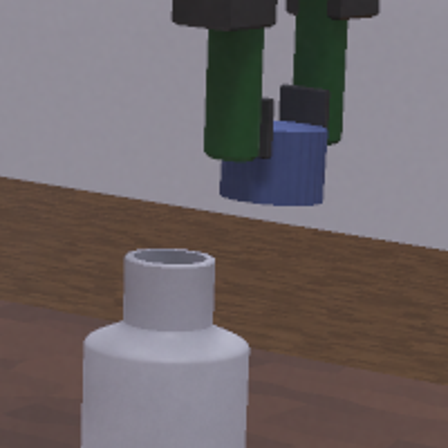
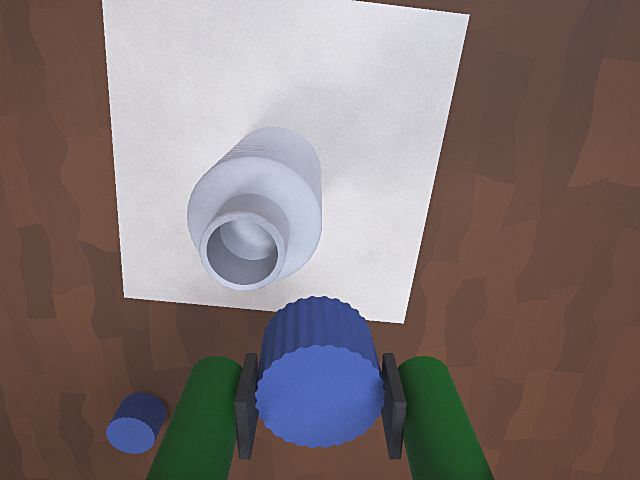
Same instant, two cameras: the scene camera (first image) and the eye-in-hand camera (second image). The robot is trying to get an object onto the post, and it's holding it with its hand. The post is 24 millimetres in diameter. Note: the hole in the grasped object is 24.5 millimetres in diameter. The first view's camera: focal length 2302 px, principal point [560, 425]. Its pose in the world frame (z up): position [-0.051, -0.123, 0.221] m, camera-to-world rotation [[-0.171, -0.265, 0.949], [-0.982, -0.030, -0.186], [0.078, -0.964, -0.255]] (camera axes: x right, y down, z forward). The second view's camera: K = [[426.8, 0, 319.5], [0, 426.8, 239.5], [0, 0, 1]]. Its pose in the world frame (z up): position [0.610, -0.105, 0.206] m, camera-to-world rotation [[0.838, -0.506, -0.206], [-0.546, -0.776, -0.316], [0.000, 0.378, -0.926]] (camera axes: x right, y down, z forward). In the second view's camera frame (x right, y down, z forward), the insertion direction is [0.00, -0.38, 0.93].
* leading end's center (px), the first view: [271, 198]
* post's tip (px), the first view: [170, 257]
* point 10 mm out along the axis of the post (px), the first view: [171, 220]
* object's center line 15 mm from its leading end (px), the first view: [274, 143]
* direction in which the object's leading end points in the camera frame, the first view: [-0.09, 0.97, 0.22]
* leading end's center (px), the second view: [317, 343]
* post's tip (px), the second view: [242, 253]
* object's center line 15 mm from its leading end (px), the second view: [319, 383]
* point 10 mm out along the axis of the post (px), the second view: [235, 269]
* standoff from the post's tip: 0.016 m
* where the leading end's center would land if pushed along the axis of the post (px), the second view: [317, 310]
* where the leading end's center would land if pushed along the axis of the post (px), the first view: [268, 256]

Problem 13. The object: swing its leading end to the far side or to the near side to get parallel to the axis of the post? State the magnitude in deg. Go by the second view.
near side, 1°

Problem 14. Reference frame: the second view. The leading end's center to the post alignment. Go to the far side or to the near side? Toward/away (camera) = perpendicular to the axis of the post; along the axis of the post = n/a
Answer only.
near side

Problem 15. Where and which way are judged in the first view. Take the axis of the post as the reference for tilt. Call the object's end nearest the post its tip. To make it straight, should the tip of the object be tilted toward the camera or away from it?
The tip should be tilted 2° away from the camera.

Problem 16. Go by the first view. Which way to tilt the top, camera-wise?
Toward the camera.
